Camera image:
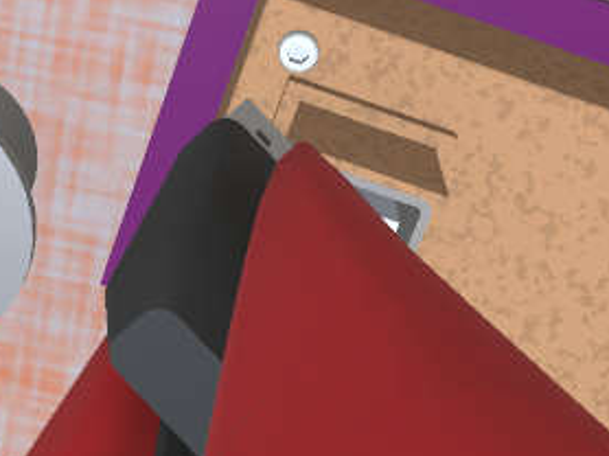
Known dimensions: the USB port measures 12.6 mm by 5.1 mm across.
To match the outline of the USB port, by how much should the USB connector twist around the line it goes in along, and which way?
Anticlockwise, 26.8°.
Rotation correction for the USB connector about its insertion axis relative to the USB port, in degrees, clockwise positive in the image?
-26.8
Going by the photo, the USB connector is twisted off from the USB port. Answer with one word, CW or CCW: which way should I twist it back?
CCW
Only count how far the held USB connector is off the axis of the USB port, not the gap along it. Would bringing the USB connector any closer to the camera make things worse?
Yes
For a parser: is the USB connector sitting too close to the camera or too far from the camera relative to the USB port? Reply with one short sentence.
It is too close to the camera.
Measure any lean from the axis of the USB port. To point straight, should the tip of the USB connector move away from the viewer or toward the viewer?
toward
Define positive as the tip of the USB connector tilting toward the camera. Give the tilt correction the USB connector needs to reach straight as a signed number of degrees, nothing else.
3.3
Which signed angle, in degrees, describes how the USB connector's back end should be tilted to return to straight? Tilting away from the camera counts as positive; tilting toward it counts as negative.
+3.3°
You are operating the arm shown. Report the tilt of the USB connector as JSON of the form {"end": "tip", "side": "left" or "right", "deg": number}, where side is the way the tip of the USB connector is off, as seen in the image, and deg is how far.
{"end": "tip", "side": "right", "deg": 4.6}
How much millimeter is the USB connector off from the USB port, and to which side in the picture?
9.2 mm to the left
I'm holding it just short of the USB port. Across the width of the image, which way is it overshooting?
To the left.
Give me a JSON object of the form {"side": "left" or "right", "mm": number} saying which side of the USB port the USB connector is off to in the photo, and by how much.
{"side": "left", "mm": 9.2}
